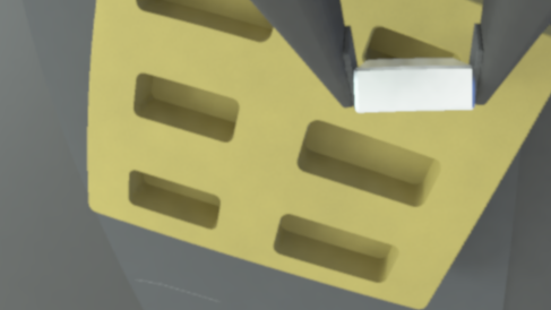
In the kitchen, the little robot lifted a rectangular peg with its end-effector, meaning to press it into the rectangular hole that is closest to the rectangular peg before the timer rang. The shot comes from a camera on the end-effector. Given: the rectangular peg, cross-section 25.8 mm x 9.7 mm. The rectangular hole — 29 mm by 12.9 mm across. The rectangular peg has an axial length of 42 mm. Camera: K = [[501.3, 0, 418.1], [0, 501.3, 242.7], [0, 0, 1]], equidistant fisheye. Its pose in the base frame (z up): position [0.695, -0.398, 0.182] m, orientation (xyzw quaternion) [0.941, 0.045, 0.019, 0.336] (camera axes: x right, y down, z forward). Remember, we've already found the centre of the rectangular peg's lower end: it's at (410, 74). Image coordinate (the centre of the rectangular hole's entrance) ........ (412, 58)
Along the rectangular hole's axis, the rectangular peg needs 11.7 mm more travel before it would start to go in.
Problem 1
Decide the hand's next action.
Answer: Tilt the rectangular peg's rear end 16° away from the camera, pivoting on its tip. Roll it 23° clockwise, as seen from its rear end. Shift the rectangular peg 1.1 mm towards the camera. Then guide it straight in.
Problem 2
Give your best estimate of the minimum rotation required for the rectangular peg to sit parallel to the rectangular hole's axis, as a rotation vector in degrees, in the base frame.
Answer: [16, 0, 0]
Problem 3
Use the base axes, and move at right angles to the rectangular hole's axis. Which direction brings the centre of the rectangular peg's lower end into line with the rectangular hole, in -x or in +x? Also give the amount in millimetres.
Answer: 0.3 mm +x
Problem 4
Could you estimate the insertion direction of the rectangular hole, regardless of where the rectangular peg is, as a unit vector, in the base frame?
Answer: [0.00, 0.00, -1.00]
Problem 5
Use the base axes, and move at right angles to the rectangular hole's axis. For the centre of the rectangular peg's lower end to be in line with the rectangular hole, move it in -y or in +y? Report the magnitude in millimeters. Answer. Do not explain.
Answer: 1.2 mm +y
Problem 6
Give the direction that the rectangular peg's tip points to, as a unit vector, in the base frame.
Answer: [0.00, -0.28, -0.96]
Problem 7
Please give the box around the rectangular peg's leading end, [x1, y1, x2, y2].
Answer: [368, 60, 452, 90]
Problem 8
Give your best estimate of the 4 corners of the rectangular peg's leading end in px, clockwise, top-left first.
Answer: (368, 62), (452, 60), (452, 88), (369, 90)
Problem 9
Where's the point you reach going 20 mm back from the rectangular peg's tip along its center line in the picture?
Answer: (412, 80)
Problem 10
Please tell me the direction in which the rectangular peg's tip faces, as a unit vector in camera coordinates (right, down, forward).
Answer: [-0.04, -0.40, 0.92]
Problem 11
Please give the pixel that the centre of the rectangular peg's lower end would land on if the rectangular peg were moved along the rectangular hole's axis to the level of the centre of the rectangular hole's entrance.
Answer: (411, 62)
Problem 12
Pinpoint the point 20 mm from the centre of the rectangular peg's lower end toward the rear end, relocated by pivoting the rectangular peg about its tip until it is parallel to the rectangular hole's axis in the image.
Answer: (410, 101)
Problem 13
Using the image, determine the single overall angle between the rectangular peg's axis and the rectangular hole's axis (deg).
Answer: 16
